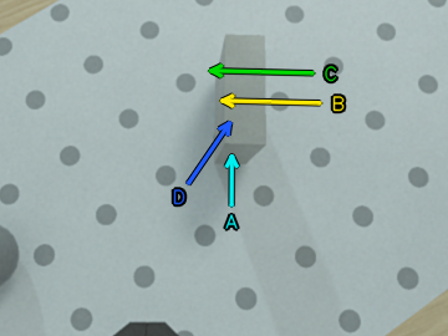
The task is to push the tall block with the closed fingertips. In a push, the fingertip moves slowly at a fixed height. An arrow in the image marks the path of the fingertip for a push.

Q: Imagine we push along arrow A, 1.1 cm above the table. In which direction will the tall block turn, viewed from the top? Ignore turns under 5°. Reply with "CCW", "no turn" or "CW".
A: no turn

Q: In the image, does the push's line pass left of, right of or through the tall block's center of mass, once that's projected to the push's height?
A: Through it

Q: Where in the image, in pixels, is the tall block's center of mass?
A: (236, 106)

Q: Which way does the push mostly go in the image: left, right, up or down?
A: up
